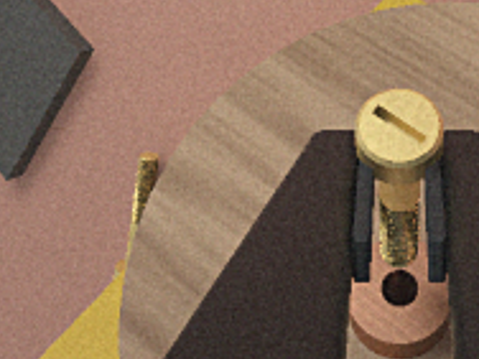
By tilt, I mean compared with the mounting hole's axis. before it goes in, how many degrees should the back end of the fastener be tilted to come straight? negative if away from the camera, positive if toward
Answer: -3°
